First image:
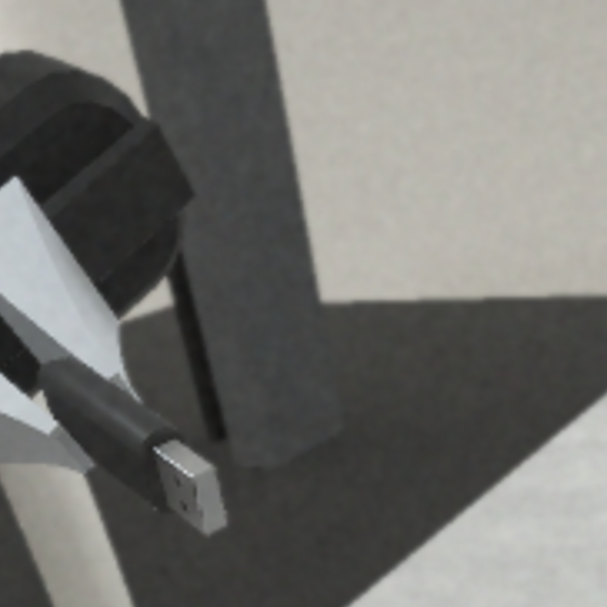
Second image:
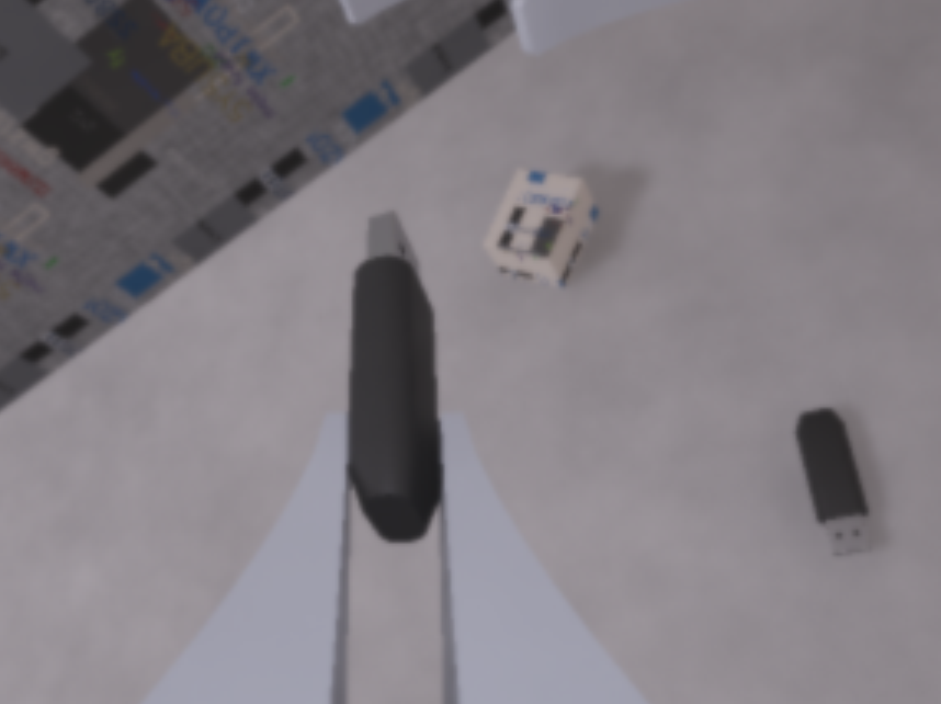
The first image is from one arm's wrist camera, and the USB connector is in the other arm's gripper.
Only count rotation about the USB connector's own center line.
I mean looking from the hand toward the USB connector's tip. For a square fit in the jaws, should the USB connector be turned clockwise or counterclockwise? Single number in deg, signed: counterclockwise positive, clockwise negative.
-20
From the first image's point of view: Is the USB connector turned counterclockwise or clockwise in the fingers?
clockwise
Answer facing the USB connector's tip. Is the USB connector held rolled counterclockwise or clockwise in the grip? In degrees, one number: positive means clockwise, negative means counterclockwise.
20
